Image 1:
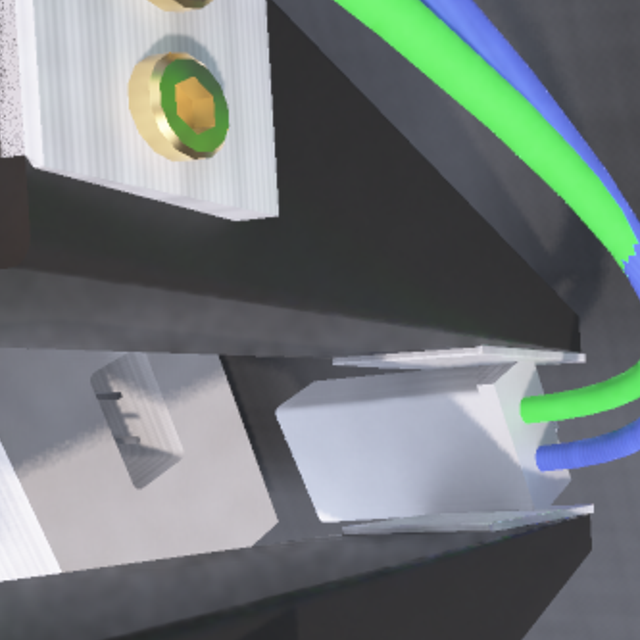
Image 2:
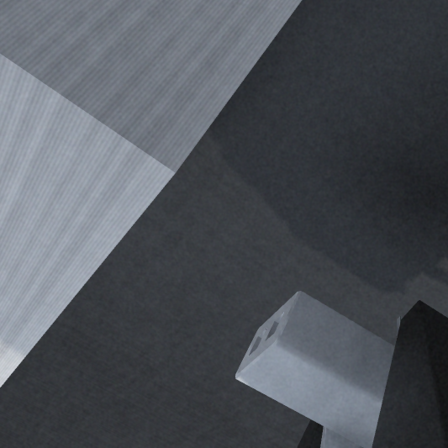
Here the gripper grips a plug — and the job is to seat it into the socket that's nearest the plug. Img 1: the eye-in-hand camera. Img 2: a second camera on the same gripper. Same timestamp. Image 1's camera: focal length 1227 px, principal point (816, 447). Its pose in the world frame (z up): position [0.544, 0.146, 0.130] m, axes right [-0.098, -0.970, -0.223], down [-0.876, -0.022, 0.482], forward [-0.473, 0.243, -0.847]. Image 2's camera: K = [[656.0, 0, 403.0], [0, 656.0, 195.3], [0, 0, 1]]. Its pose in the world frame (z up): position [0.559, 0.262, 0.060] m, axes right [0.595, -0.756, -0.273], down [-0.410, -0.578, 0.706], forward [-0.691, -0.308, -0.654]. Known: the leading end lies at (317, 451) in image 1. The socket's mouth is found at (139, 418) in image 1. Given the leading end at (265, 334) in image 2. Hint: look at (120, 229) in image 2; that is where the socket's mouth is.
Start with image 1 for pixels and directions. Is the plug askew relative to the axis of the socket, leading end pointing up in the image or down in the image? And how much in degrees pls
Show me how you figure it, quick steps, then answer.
Leading end at (317, 451)
20 mm back along its center line: (465, 440)
If it were straight, that would be at (471, 455)
The difference has a component of 15.6 px up in the image
At about 8.82 px/mm, that's 15.6 / 8.82 = 1.8 mm
Its back end leans asin(1.8 / 20) = 5° that way, so its leading end points down in the image
Answer: 5 degrees down
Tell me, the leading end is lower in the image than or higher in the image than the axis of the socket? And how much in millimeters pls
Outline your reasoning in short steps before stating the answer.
Leading end at (317, 451), socket at (139, 418)
Gap along the axis ≈ 22.7 mm
Pushed straight in, it lands at (156, 447)
Its miss has a component of 28.8 px down in the image
Scale that way ≈ 8.25 px/mm
Offset = 28.8 / 8.25 = 3.5 mm
Answer: 3.5 mm lower
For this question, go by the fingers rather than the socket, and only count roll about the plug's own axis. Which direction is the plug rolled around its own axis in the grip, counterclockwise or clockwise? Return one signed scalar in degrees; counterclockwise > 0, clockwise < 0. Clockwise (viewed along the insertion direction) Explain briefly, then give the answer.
Across its leading end, its midline runs from (294, 394) to (340, 507)
Square in the fingers, that would run from (312, 388) to (323, 515)
So it's rolled about 25° counterclockwise
Answer: 25
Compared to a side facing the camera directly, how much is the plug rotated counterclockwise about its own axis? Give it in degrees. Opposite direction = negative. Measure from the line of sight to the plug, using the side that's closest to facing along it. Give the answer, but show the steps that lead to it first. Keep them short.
Across its leading end, its midline runs from (294, 394) to (340, 507)
Square to the camera, that would run from (312, 388) to (323, 515)
So it's rolled about 24° counterclockwise
Answer: 24
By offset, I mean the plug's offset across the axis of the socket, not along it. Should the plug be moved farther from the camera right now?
No
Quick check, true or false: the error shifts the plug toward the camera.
False
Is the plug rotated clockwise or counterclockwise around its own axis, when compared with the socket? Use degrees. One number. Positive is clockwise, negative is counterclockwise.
2
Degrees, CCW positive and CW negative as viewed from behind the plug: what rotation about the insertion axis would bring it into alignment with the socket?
2°
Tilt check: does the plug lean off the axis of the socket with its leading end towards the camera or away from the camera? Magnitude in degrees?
3 degrees away
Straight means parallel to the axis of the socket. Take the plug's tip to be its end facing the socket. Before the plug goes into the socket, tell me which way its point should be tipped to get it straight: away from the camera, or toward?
Toward
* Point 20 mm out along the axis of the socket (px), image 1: (283, 421)
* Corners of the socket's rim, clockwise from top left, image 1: (87, 376), (141, 343), (185, 456), (136, 492)
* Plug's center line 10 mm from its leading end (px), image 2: (329, 370)
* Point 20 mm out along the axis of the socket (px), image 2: (261, 319)
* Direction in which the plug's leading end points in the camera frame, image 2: [-0.81, -0.53, -0.23]
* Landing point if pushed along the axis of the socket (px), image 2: (112, 239)
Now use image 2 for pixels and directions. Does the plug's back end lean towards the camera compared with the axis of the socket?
Yes
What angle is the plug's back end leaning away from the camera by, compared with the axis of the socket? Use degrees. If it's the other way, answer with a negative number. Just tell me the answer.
-5
